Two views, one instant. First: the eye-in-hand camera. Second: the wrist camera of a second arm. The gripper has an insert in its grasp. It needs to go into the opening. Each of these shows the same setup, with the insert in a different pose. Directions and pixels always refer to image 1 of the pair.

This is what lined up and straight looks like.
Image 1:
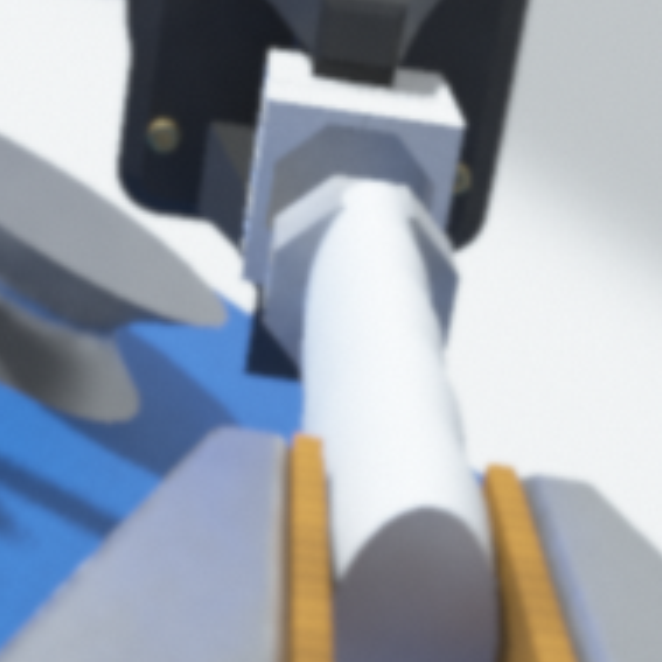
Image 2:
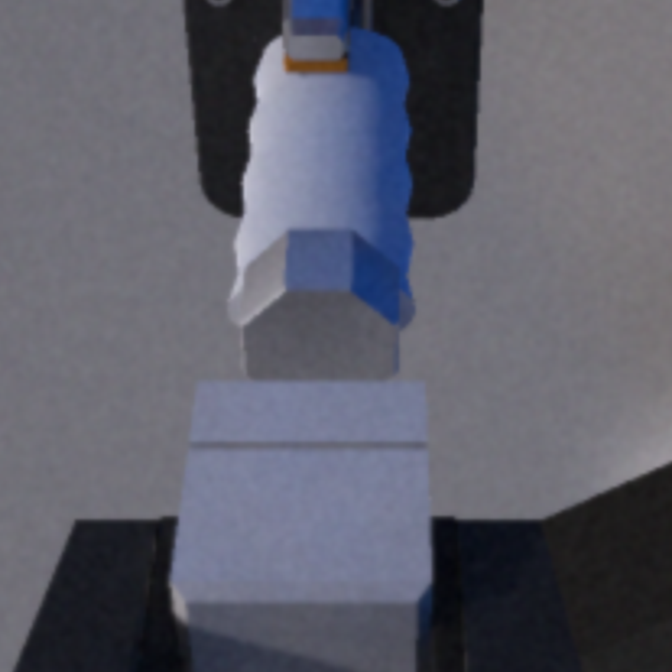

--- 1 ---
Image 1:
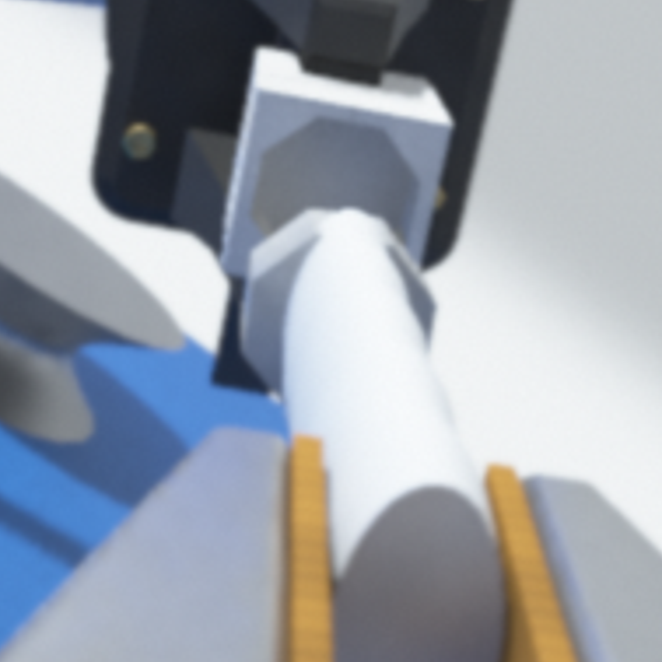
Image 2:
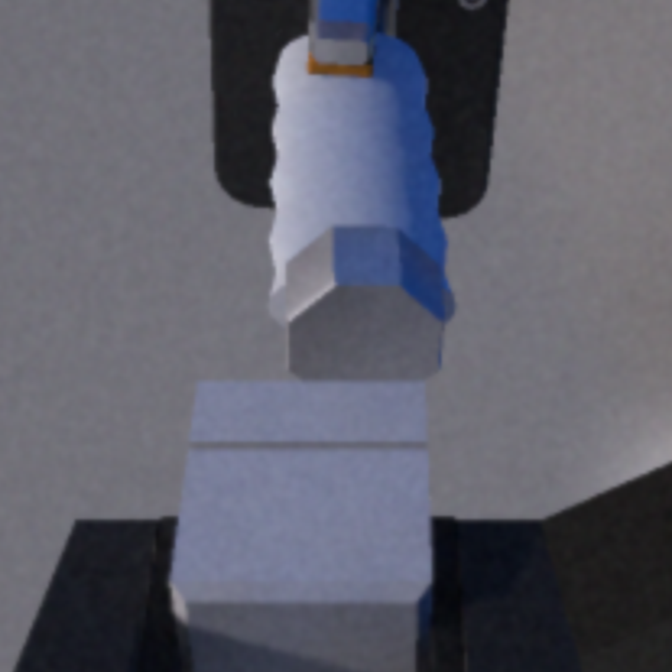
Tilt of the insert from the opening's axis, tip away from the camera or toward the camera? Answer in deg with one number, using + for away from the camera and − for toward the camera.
2

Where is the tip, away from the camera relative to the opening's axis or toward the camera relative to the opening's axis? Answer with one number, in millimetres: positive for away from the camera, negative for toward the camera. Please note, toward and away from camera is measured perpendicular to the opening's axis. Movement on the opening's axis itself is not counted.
4.0

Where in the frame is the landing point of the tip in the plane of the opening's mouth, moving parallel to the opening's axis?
(324, 239)

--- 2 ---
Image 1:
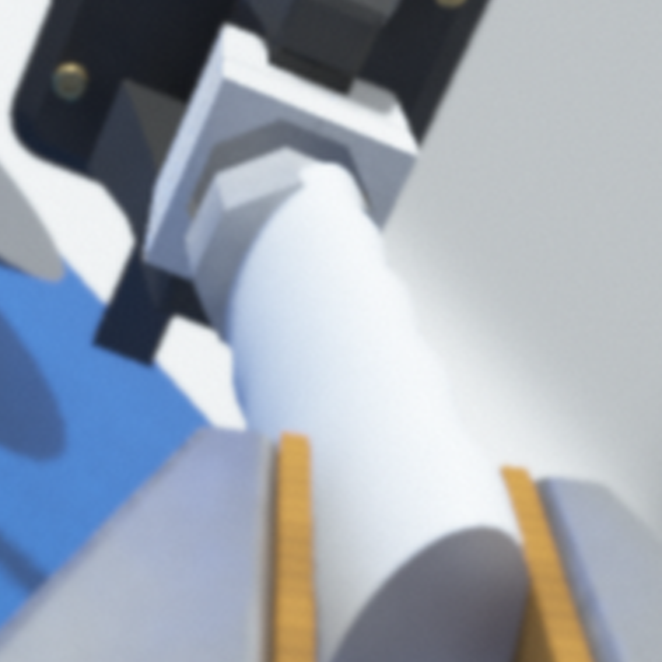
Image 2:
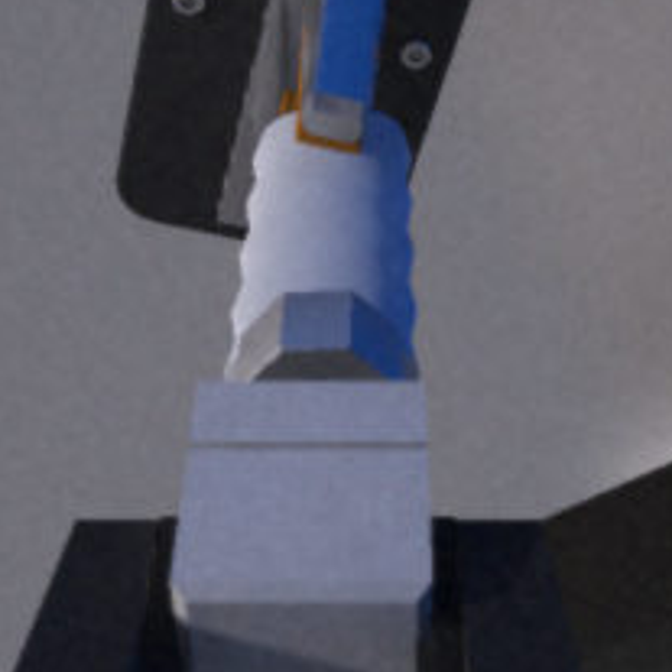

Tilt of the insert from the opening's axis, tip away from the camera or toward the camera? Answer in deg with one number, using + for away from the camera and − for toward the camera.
-3

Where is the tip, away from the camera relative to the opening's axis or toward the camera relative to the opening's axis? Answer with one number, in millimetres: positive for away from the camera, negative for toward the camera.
0.2

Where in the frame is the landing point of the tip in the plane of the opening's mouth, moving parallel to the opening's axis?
(277, 211)

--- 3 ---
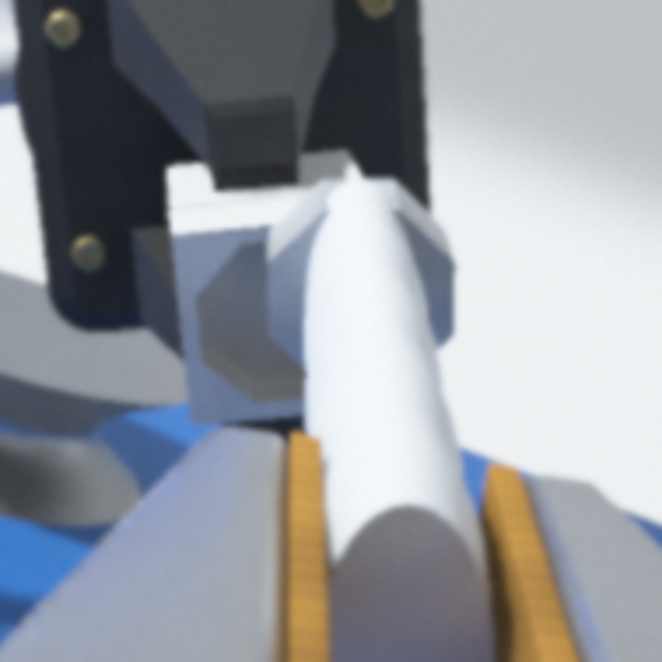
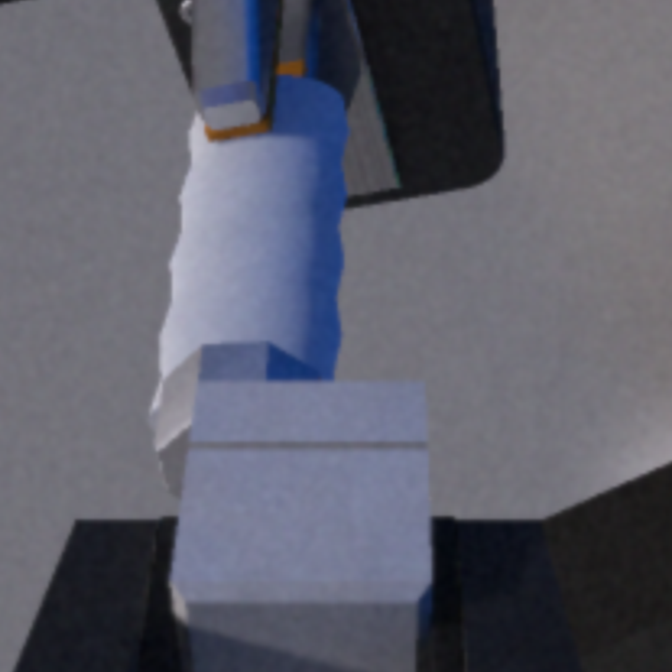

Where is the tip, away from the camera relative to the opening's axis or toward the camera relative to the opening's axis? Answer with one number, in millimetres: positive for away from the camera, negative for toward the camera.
-5.9

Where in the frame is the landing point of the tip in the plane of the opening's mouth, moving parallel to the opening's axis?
(347, 238)

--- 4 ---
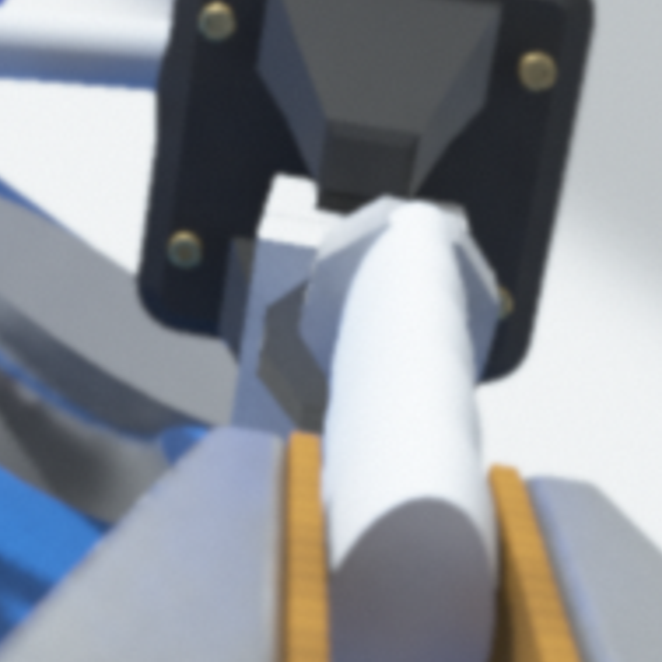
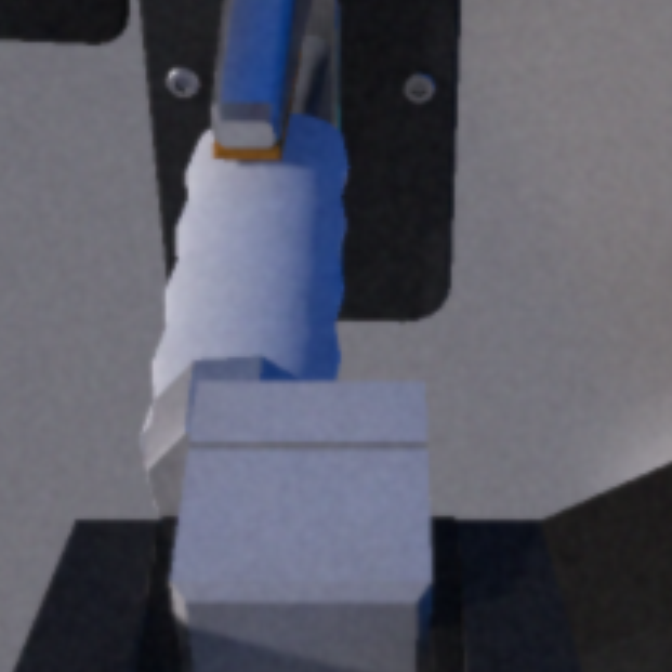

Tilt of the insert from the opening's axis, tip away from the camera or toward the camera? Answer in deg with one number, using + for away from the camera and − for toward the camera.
0

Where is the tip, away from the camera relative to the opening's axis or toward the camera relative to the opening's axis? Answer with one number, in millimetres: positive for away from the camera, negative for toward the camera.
-7.1

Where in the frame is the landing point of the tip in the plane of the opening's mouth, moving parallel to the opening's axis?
(398, 283)

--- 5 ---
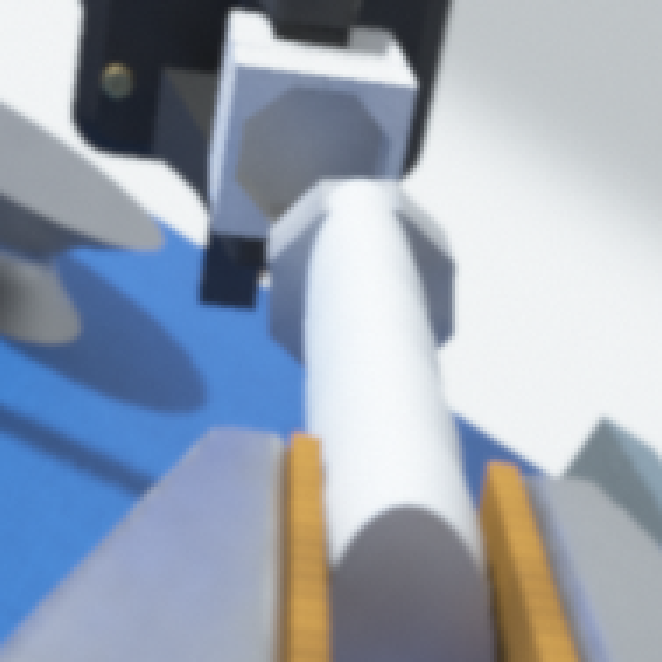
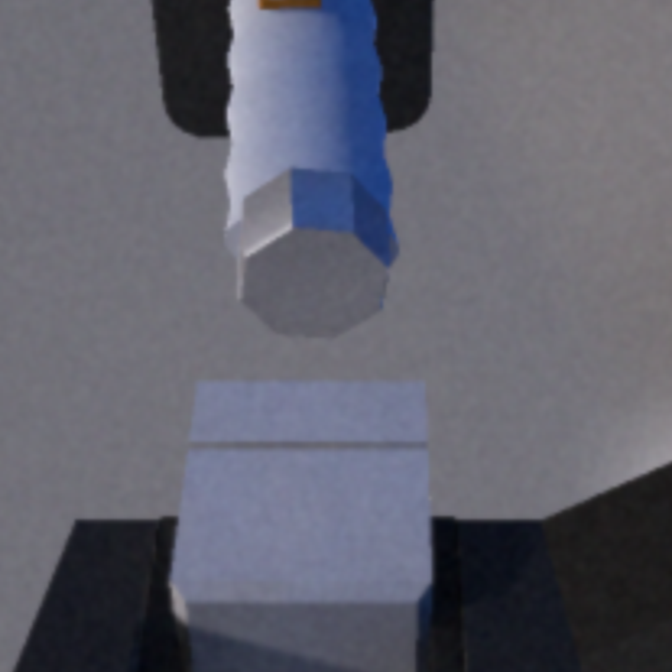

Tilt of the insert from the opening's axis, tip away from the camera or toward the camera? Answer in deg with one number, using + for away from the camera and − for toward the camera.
4

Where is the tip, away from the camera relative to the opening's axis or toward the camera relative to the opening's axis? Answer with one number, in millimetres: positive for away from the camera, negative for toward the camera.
-0.4

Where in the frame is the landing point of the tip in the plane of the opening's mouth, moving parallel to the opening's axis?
(328, 152)
